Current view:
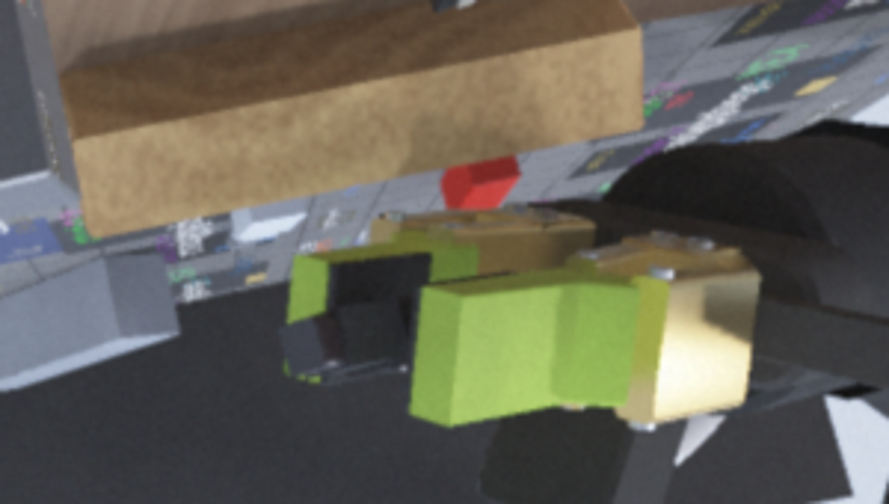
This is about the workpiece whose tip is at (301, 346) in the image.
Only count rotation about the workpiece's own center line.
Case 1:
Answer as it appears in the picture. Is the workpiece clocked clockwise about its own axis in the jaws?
No

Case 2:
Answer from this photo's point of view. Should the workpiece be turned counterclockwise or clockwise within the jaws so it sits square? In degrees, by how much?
26° clockwise

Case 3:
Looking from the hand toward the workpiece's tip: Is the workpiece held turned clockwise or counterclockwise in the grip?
Clockwise

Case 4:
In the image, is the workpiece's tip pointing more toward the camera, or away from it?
Toward
